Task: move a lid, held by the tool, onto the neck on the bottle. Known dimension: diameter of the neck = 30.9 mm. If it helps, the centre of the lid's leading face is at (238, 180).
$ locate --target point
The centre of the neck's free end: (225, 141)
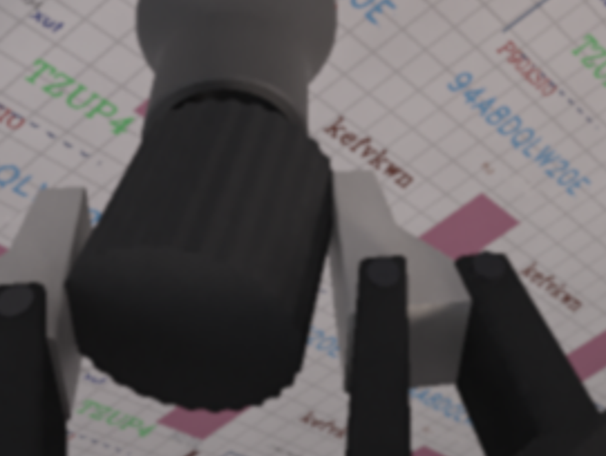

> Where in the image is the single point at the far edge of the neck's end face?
(221, 197)
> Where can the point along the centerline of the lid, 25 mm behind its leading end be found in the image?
(190, 307)
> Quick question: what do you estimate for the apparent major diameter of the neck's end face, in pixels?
161 px
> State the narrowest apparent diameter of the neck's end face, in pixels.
118 px
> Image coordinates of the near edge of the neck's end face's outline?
(231, 79)
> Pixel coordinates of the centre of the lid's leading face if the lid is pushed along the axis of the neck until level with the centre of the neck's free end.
(242, 127)
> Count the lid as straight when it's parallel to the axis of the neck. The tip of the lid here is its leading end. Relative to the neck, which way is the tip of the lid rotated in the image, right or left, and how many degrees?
Right, 12 degrees
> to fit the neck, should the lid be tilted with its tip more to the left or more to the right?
left
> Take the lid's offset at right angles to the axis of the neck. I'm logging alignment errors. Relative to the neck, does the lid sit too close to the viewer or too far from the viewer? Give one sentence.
It sits too close to the viewer.
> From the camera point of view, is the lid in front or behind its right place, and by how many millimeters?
In front, 4 mm
